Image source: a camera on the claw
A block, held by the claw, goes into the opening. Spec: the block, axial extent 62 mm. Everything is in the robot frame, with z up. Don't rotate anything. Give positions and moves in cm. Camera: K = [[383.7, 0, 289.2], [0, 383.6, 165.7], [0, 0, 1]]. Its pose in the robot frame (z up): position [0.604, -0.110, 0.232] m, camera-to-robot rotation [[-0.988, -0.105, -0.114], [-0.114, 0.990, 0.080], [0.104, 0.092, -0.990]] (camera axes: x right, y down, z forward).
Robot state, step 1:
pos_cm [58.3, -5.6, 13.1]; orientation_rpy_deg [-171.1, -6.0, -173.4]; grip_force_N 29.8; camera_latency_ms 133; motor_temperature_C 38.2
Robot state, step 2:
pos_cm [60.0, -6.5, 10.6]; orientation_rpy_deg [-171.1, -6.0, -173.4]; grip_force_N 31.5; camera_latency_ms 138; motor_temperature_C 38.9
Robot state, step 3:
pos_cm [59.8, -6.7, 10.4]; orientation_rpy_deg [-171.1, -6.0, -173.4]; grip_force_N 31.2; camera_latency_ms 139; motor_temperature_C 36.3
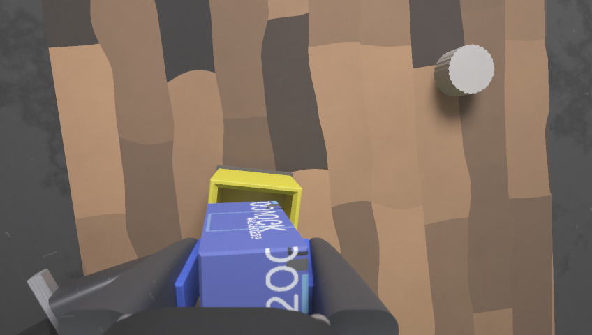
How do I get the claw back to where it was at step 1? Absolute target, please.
[58.3, -5.6, 13.1]

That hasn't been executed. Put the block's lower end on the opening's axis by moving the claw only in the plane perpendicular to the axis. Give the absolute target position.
[59.4, -6.5, 10.4]

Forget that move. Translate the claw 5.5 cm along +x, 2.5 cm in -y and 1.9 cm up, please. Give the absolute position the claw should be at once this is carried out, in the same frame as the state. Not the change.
[65.3, -9.2, 12.3]
